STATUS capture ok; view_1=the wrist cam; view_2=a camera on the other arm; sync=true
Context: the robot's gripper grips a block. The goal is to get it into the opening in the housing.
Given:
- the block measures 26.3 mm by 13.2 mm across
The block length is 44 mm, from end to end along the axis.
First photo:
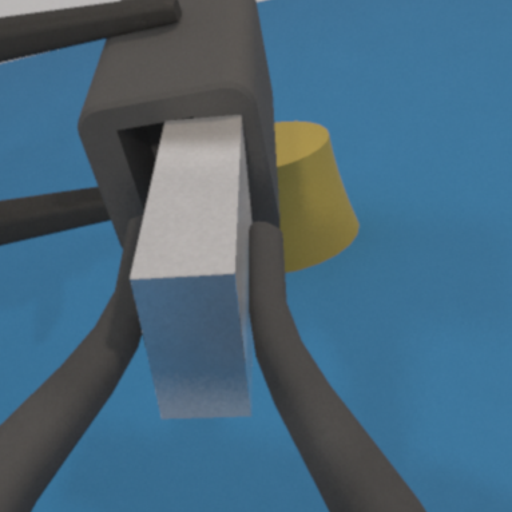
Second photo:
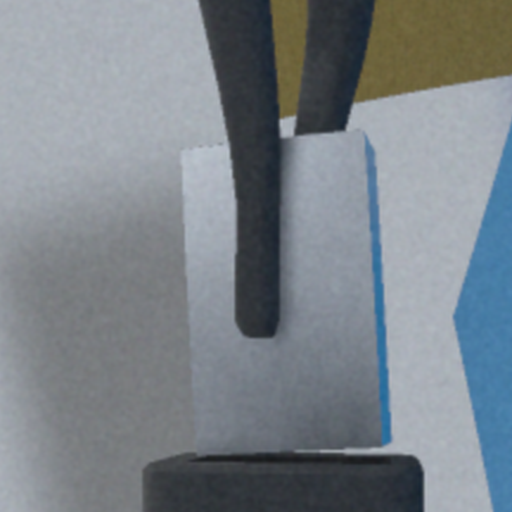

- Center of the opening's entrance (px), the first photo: [173, 186]
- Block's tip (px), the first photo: [211, 182]
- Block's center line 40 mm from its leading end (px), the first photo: [196, 332]
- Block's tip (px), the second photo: [297, 449]
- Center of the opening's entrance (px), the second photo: [292, 459]
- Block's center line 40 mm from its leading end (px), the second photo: [282, 174]
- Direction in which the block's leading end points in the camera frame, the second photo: [0.06, 1.00, 0.08]
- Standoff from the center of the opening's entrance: 0.001 m
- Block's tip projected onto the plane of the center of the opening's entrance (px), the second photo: [296, 456]
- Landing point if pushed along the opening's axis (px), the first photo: [211, 179]
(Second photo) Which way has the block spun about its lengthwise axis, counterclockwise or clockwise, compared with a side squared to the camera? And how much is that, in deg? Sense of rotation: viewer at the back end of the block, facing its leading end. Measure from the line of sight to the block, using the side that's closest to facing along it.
Clockwise, 11 degrees
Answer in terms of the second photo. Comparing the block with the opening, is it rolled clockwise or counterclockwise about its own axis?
Clockwise
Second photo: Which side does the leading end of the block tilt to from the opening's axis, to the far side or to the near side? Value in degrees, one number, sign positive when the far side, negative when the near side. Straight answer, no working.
0
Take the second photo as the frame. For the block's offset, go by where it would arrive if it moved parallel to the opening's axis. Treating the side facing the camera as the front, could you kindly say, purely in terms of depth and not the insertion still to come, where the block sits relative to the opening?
Behind it
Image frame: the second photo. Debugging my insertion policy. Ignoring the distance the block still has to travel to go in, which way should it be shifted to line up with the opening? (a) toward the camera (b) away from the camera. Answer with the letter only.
a
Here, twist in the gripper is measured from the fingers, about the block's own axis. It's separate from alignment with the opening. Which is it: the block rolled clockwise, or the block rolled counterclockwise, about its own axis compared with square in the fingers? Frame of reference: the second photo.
Counterclockwise
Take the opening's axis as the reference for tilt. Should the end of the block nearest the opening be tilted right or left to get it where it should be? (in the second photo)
left
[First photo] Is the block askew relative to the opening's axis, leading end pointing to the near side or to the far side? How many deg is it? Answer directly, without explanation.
Far side, 3 degrees
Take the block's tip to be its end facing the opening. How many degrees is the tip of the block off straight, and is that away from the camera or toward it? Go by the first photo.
3°, away from the camera
